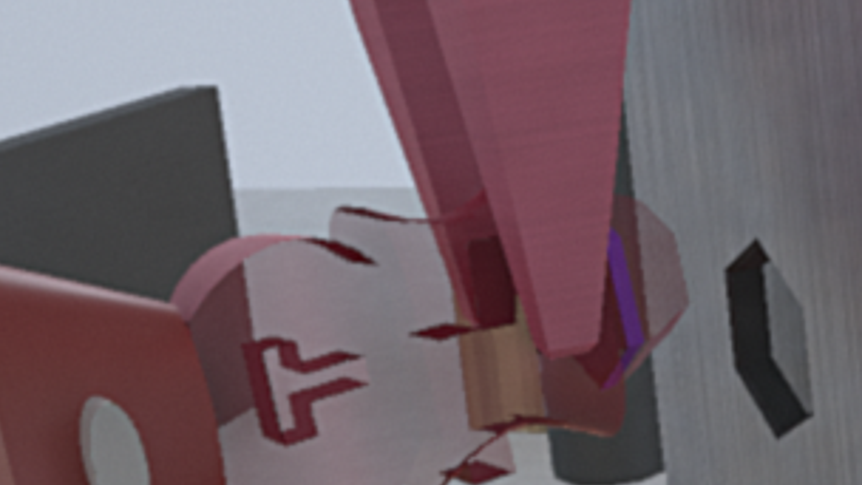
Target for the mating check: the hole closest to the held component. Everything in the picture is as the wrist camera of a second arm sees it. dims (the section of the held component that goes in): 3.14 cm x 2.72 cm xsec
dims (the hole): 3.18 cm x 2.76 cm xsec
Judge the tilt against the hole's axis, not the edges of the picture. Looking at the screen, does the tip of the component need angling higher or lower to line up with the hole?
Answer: Lower
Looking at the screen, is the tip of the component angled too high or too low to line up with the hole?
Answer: Too high
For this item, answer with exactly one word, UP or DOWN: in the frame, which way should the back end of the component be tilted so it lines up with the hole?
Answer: UP
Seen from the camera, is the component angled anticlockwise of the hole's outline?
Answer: Yes
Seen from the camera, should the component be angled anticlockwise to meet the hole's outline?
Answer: No
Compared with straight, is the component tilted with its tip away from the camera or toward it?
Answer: It's tilted with its tip away from the camera.
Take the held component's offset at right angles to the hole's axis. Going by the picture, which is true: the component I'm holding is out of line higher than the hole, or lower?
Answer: higher
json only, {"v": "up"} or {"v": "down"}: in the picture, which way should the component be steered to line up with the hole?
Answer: {"v": "down"}
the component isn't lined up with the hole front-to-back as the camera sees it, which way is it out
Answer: forward, toward the camera
